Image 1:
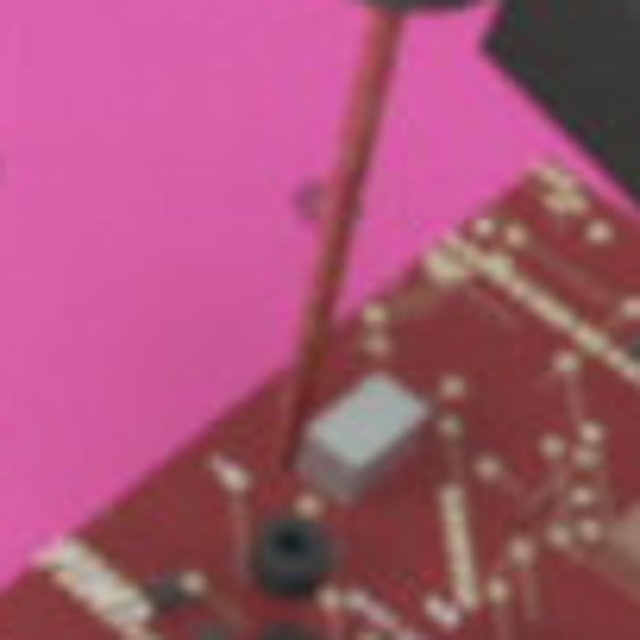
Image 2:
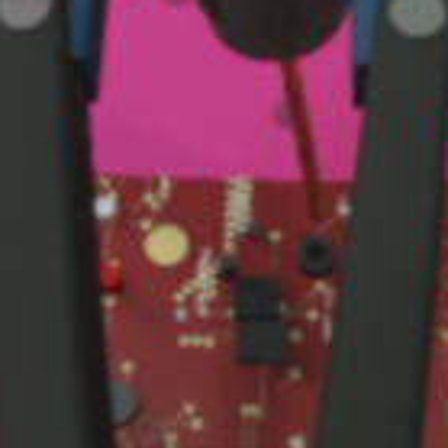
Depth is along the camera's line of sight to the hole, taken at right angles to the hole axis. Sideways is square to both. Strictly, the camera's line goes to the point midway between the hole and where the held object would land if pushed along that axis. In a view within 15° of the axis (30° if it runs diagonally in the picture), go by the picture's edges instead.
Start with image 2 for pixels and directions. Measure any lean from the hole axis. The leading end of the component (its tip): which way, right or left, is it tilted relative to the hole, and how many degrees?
Right, 5°

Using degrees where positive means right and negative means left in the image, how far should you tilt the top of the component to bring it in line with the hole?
5°

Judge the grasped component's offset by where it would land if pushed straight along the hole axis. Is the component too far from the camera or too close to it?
Too far from the camera, by 3.6 mm.

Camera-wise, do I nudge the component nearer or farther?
nearer
